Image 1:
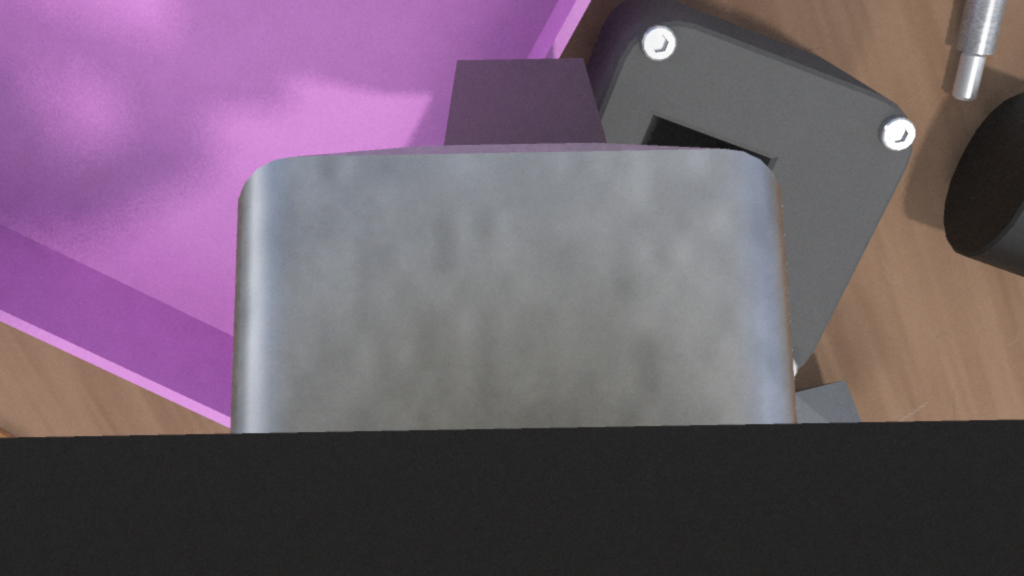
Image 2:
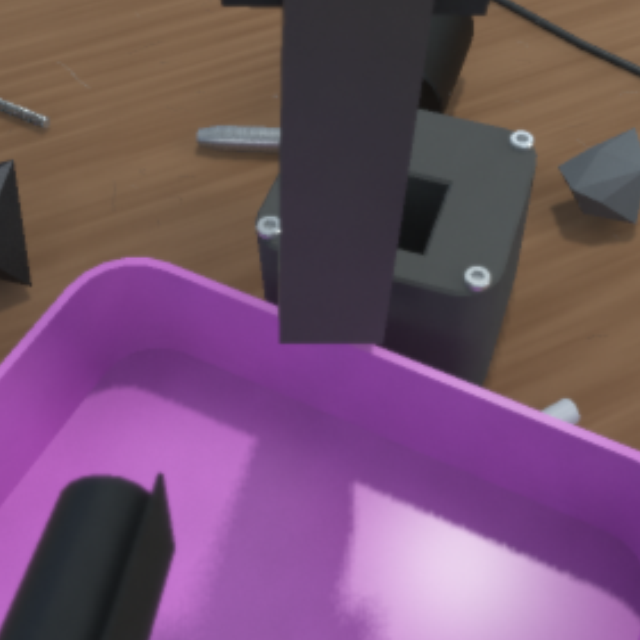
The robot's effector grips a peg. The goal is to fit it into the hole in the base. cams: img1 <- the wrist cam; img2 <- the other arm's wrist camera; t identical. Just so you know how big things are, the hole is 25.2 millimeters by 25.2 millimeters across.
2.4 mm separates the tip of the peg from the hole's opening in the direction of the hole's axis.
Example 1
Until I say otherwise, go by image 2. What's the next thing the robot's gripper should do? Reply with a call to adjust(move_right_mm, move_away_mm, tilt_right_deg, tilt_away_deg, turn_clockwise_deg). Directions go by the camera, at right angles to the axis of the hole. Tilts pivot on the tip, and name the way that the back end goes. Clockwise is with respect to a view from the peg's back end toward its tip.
adjust(14.8, 33.7, -4, -1, 21)
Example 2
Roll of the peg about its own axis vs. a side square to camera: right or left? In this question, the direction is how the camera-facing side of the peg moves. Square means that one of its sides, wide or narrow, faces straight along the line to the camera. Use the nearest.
right
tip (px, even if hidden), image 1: (520, 119)
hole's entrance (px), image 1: (687, 196)
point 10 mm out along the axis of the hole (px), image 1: (695, 210)
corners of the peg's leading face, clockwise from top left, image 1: (461, 63), (578, 61), (577, 172), (465, 174)
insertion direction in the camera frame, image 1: [0.00, -0.35, 0.94]
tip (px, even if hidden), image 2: (329, 304)
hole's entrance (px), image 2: (389, 205)
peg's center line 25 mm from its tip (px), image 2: (334, 232)
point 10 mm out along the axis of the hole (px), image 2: (390, 177)
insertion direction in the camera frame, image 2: [-0.03, 0.62, 0.78]
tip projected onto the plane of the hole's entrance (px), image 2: (329, 310)
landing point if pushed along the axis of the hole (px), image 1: (520, 116)
